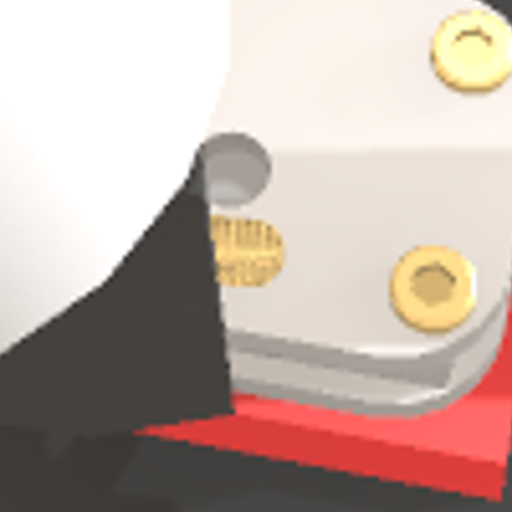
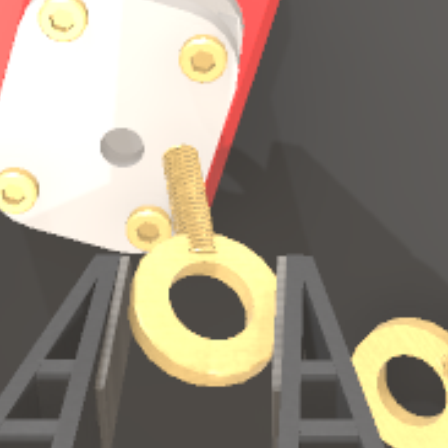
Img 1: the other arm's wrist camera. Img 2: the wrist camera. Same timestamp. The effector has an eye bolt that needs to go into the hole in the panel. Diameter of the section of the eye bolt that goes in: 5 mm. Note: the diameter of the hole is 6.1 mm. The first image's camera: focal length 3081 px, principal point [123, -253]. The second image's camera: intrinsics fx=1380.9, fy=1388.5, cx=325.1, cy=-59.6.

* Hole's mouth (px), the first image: [230, 169]
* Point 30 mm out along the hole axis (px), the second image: [87, 268]
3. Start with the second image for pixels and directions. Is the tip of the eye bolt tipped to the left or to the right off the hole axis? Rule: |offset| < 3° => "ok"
Left
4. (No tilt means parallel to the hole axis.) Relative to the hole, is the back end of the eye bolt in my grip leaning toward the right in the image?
Yes
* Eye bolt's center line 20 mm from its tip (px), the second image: [204, 284]
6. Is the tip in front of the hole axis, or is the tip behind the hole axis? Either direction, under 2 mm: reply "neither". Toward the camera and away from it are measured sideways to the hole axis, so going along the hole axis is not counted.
In front
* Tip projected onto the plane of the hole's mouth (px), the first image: [258, 271]
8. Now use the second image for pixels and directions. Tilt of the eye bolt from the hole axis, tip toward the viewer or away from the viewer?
Toward
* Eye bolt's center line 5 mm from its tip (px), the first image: [226, 251]
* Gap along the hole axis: 4.0 mm
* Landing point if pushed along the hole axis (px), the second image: [182, 140]
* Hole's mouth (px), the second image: [122, 147]
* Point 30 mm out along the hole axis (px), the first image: [214, 6]
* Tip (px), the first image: [256, 253]
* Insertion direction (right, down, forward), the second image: [0.00, -0.33, 0.94]
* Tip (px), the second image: [179, 154]
